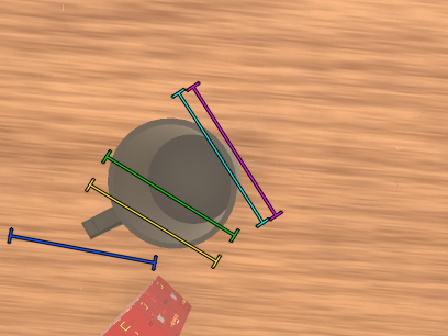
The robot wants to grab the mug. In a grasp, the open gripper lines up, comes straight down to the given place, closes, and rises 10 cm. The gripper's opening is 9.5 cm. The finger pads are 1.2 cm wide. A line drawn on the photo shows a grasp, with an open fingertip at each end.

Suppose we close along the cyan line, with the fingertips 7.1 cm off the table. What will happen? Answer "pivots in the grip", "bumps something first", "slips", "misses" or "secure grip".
slips
